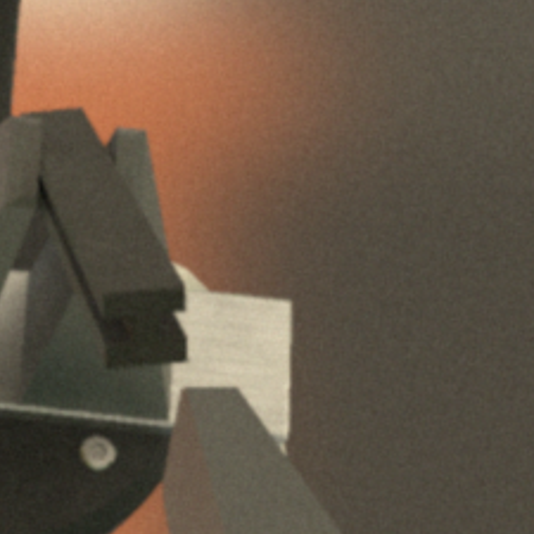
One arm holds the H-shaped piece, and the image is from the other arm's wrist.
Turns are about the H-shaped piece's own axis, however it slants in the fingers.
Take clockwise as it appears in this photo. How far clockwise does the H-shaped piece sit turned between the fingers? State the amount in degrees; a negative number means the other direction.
-11.6

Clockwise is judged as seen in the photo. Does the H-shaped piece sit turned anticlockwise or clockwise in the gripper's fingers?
Anticlockwise

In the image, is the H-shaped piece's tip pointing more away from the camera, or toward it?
Toward

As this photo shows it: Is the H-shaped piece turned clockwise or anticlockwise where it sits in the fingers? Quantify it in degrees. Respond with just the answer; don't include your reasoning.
11.6° anticlockwise

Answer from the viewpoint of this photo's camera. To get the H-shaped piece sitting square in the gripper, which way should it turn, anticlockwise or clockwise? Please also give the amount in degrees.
11.6° clockwise
